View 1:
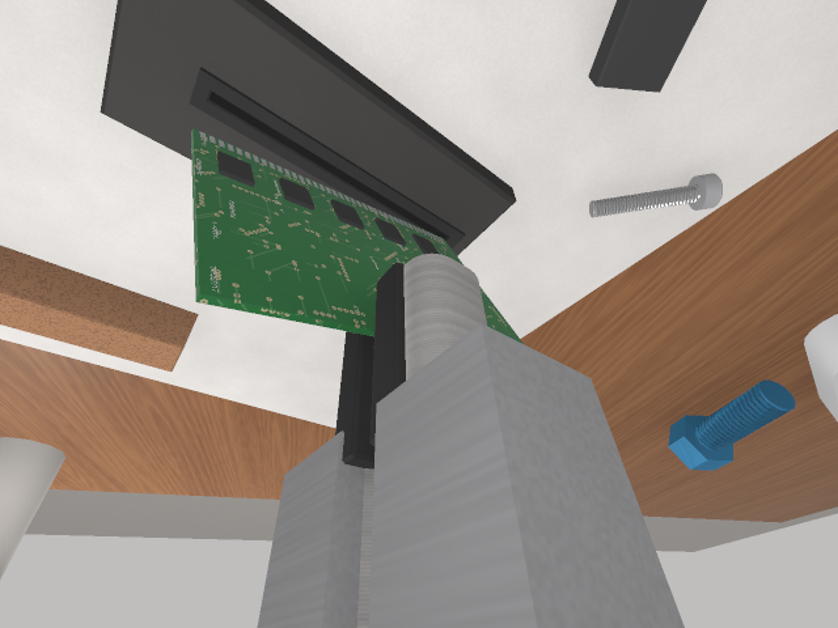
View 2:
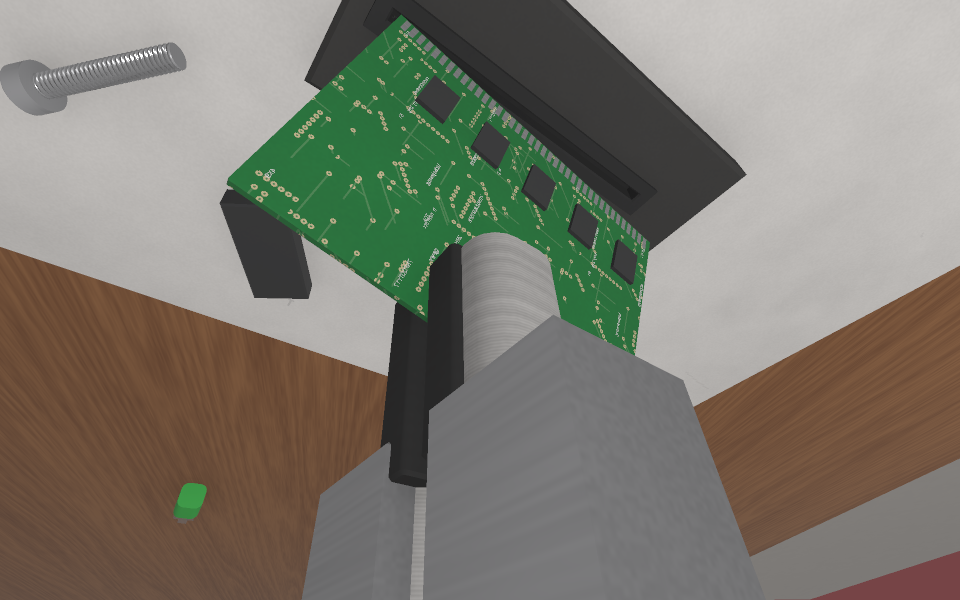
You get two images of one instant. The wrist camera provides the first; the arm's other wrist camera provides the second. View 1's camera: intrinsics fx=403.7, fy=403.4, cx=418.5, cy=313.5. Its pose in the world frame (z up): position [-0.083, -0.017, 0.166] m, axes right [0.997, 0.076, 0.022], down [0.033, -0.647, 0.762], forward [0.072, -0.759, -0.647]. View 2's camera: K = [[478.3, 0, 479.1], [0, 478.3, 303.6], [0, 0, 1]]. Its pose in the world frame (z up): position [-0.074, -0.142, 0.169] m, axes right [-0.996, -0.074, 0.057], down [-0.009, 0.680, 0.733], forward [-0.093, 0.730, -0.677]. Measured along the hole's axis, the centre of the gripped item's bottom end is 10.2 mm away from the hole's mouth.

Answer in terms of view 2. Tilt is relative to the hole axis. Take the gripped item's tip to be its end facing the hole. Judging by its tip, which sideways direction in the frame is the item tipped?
Right
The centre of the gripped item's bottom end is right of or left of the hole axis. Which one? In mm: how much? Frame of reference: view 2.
0.2 mm left
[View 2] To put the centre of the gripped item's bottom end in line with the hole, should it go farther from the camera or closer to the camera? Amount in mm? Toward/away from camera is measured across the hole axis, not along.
0.2 mm closer
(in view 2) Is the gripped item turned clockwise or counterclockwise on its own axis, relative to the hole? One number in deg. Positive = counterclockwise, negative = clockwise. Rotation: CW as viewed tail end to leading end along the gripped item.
0.0
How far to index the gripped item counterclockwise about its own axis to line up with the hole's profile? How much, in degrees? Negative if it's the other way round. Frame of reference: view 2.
0.0
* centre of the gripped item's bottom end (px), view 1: [344, 197]
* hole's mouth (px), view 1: [347, 179]
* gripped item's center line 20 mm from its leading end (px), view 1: [363, 234]
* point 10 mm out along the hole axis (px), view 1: [343, 197]
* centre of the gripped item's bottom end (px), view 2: [537, 142]
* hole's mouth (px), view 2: [532, 121]
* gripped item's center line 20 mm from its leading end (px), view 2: [515, 192]
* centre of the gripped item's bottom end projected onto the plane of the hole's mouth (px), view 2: [531, 122]
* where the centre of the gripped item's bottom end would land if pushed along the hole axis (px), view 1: [347, 178]
